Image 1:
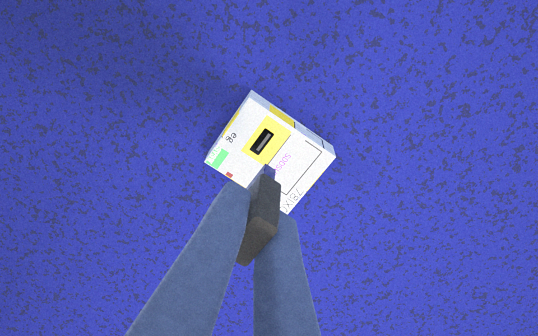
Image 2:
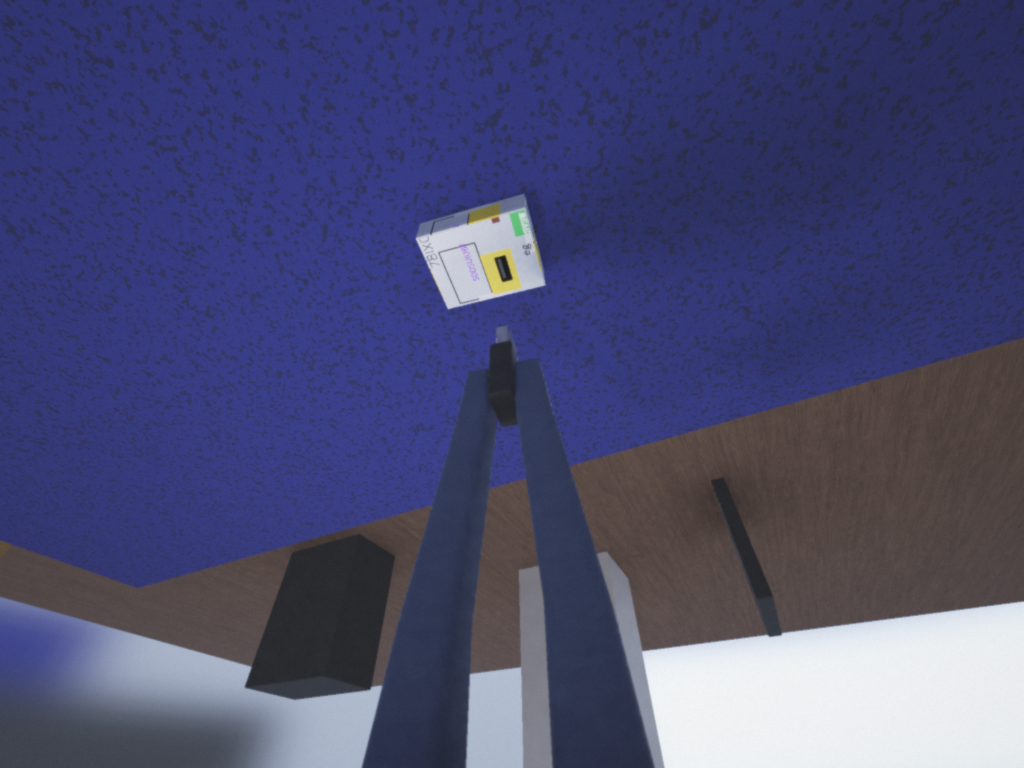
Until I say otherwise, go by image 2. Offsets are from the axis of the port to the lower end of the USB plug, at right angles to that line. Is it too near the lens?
No
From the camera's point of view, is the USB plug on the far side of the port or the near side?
The far side
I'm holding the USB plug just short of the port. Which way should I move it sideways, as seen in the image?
Left.
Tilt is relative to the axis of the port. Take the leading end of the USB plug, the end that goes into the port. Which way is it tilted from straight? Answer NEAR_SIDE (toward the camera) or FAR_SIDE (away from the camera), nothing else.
FAR_SIDE
